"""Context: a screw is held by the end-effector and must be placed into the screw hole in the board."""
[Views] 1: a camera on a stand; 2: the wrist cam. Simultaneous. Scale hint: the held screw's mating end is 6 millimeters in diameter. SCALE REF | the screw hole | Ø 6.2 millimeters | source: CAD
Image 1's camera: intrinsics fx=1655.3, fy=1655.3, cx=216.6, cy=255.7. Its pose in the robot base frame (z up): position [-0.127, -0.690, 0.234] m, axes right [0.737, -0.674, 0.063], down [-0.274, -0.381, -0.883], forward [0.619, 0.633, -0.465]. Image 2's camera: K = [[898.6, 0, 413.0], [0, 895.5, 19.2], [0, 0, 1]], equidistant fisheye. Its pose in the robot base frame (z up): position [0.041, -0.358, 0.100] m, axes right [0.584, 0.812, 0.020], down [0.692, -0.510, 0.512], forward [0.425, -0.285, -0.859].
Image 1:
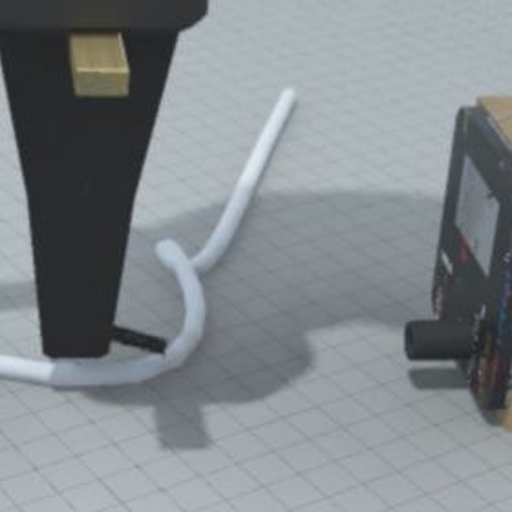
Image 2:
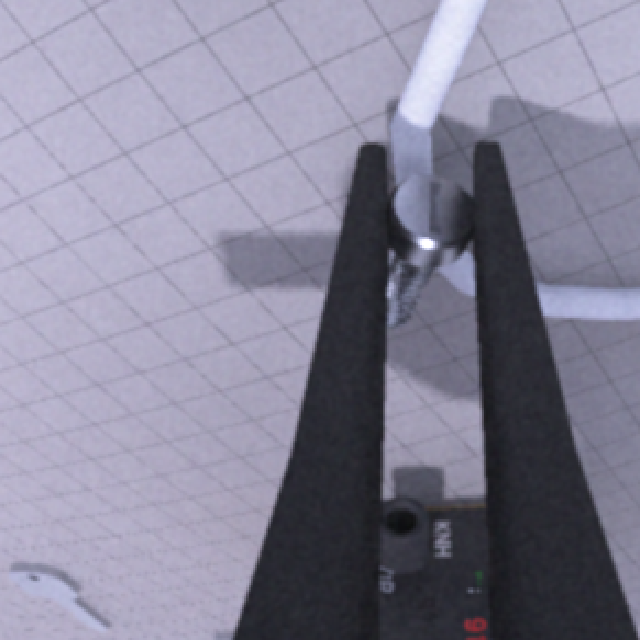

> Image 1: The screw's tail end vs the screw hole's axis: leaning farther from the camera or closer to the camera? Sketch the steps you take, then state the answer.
If it were straight, the screw would be seen about 83° from end-on
It's seen about 89° from end-on
Its tail end leans 89 - 83 = 6° farther from the camera, so its tip points closer to the camera
Answer: farther
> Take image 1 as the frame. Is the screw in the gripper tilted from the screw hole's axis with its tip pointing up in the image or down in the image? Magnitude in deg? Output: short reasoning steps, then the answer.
Tip at (167, 348)
10 mm back along its center line: (129, 337)
If it were straight, that would be at (128, 348)
The difference has a component of 11.2 px up in the image
At about 3.87 px/mm, that's 11.2 / 3.87 = 2.9 mm
Its tail end leans asin(2.9 / 10) = 17° that way, so its tip points down in the image
Answer: 17 degrees down
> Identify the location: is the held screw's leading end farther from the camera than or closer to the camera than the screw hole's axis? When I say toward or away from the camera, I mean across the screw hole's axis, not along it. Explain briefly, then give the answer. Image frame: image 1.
Image 1: tip at (167, 348), screw hole at (408, 341)
Image 2: tip at (391, 311), screw hole at (401, 518)
Let g be the gap along the axis, d the offset away from image 1's camera, and s the offset downward in image 1
s ≈ 0.7 mm
In image 1 it looks 62.2 mm out along the axis: 0.96 g + 0.26 d = 62.2
In image 2 it looks 0.6 mm across the axis (right is positive): 0.88 d - 0.47 s = 0.6
Solving: g = 64.5 mm, d = 1.1 mm
Answer: farther
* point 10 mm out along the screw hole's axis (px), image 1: (371, 341)
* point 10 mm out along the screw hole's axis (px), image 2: (399, 495)
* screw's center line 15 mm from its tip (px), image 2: (413, 259)
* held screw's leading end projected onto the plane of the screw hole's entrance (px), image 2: (404, 513)
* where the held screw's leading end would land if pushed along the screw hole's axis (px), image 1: (407, 343)
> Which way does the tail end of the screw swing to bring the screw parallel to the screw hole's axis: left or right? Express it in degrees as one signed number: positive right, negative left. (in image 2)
-13
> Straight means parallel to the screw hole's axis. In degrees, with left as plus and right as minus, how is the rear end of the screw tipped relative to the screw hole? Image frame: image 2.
-13°
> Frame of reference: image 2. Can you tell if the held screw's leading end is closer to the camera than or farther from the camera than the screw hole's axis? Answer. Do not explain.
farther
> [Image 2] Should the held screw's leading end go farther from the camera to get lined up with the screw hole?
no
